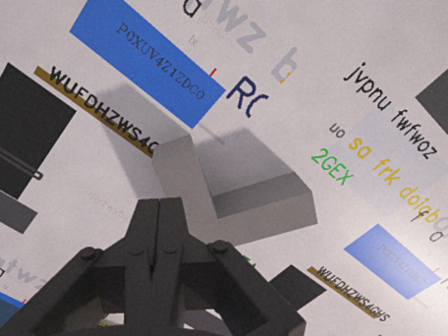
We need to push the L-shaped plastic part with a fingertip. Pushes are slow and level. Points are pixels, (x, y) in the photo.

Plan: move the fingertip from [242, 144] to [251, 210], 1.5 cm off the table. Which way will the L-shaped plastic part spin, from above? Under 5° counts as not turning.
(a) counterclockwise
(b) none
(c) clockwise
c
